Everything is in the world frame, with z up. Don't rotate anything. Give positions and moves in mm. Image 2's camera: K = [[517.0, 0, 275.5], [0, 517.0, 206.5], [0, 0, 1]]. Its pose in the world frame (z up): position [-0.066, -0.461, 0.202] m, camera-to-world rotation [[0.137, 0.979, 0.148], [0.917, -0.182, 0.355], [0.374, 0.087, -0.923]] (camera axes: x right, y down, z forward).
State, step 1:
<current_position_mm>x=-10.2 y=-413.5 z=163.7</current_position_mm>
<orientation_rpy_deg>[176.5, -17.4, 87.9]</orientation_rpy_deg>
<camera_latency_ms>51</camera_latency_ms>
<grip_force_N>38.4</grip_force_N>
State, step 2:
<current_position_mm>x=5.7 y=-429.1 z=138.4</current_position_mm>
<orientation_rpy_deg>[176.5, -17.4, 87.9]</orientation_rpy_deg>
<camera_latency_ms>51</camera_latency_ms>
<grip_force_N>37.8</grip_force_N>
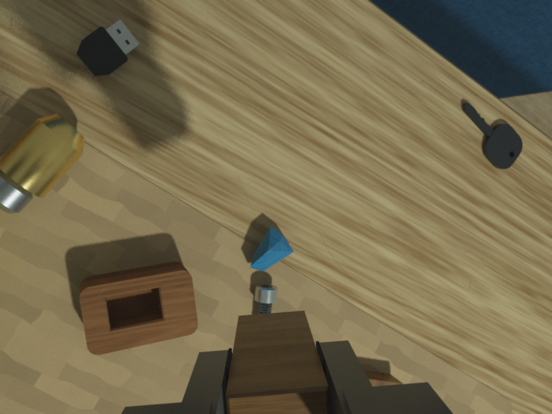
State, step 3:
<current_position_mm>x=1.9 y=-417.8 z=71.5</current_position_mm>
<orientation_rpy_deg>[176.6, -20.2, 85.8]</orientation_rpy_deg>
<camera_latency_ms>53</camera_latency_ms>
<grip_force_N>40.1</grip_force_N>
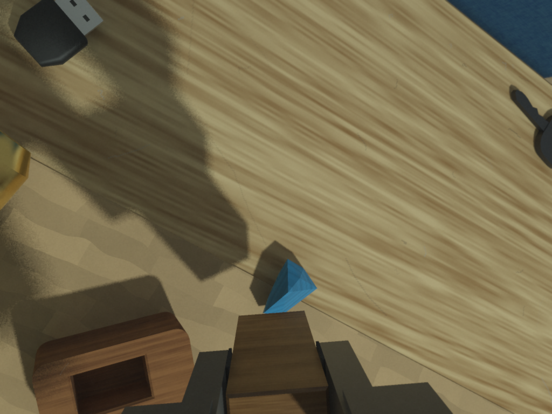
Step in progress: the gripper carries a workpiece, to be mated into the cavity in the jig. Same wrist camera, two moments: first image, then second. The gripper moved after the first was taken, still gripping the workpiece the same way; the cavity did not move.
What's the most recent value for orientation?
[176.6, -20.2, 85.8]
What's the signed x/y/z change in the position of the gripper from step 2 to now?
x=-3.8 y=11.3 z=-66.9
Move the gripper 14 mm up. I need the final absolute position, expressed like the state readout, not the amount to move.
x=1.9 y=-417.8 z=85.5
